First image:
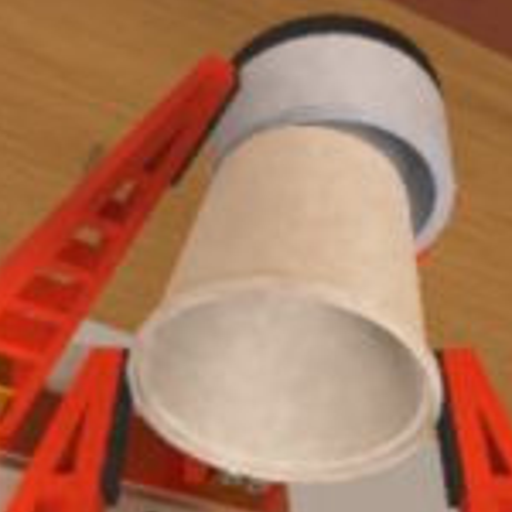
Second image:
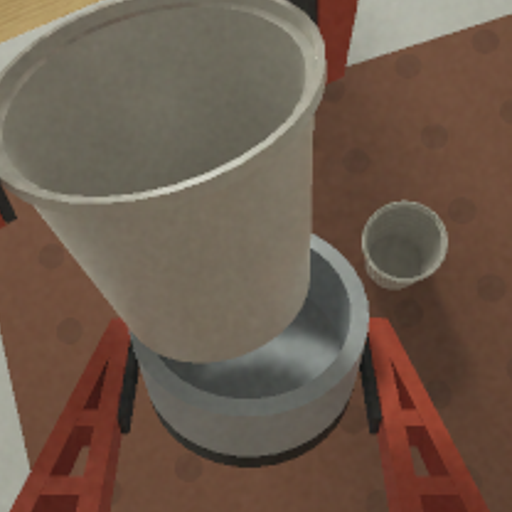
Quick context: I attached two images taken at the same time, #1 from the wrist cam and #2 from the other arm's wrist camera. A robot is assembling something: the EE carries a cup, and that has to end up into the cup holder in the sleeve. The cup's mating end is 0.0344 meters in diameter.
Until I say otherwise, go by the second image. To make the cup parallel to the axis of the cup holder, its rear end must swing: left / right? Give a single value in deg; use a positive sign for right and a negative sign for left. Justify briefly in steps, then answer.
Leading end at (214, 281)
30 mm back along its center line: (170, 148)
If it were straight, that would be at (200, 149)
The difference has a component of 30.3 px left
At about 7.13 px/mm, that's 30.3 / 7.13 = 4.2 mm
Its rear end leans asin(4.2 / 30) = 8° that way, so its leading end points right
Answer: +8
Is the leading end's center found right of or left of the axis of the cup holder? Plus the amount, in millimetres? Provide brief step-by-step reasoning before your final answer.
Leading end at (214, 281), cup holder at (248, 307)
Gap along the axis ≈ 6.1 mm
Pushed straight in, it lands at (216, 301)
Its miss has a component of 31.1 px left
Scale that way ≈ 5.33 px/mm
Offset = 31.1 / 5.33 = 5.8 mm
Answer: 5.8 mm left
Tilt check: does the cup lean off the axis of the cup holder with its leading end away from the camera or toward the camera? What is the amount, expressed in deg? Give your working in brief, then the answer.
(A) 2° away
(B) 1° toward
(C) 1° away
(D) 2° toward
Leading end at (214, 281)
30 mm back along its center line: (170, 148)
If it were straight, that would be at (200, 149)
The difference has a component of 5.3 px away from the camera
At about 4.76 px/mm, that's 5.3 / 4.76 = 1.1 mm
Its rear end leans asin(1.1 / 30) = 2° that way, so its leading end points toward the camera
Answer: D
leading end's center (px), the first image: (308, 210)
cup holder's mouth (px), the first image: (330, 203)
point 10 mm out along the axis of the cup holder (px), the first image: (332, 244)
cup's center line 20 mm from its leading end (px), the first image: (297, 293)
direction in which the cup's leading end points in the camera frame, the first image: [0.10, -0.78, 0.62]
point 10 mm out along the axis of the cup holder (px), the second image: (247, 274)
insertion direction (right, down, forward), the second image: [0.02, 0.55, 0.83]
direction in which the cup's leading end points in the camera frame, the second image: [0.16, 0.57, 0.81]
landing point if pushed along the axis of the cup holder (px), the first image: (308, 184)
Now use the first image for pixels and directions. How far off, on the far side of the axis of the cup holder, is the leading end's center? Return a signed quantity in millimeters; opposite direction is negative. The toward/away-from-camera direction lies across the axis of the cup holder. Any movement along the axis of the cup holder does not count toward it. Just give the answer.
-4.7
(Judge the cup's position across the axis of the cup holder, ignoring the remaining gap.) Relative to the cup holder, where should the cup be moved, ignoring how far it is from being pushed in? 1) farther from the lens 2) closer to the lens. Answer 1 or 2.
1
